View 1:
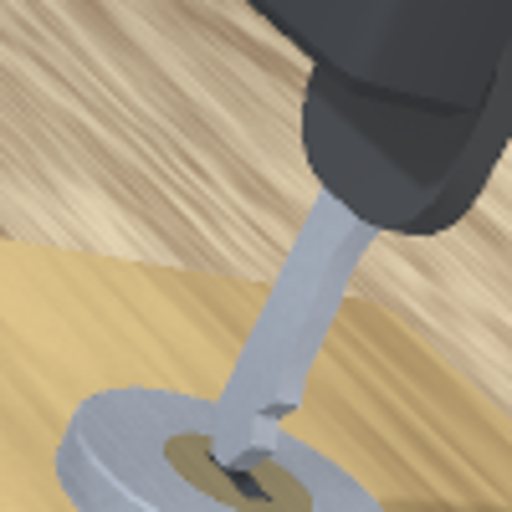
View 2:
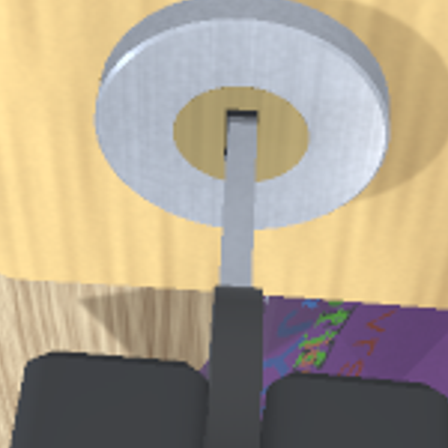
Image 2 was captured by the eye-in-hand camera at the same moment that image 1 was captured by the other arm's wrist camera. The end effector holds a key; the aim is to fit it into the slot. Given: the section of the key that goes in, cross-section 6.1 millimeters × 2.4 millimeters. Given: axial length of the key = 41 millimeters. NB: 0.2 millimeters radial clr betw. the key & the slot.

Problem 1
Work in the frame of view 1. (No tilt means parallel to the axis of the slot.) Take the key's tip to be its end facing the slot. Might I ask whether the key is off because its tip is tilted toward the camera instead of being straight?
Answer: Yes
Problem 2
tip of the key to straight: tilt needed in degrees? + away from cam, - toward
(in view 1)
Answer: +1.5°
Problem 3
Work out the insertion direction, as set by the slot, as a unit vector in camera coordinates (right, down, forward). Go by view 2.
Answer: [0.04, -0.86, 0.51]
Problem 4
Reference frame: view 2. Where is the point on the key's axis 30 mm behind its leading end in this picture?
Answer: (229,414)
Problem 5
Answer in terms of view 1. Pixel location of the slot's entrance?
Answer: (239,477)
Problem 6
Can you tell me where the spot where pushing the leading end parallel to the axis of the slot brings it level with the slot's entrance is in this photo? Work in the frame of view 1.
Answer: (228,465)
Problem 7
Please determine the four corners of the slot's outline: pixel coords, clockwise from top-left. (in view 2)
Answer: (226,108), (258,110), (255,162), (224,160)
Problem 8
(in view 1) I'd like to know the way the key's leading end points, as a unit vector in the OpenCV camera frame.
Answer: [-0.43, 0.83, 0.36]
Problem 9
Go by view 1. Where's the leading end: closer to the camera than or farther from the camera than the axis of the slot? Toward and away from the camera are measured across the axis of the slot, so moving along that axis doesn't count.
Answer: Farther
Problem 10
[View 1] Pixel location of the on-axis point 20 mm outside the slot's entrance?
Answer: (347,242)
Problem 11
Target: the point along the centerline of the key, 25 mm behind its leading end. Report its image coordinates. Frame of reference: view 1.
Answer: (374,169)
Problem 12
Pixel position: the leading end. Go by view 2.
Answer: (241,124)
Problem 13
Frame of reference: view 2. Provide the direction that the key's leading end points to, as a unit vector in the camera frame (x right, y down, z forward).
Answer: [0.00, -0.86, 0.51]
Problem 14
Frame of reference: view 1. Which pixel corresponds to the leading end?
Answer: (229,463)
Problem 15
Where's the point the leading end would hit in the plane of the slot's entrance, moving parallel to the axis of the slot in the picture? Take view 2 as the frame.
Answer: (242,123)
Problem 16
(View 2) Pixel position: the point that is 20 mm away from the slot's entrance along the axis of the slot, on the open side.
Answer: (223,315)
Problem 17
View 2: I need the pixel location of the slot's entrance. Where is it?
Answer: (240,136)
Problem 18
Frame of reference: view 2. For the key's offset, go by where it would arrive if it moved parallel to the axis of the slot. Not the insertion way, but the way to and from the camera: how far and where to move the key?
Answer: 2 mm farther from the camera
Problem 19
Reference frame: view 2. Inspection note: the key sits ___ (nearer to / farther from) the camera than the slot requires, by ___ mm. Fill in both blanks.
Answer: Nearer to, 2 mm
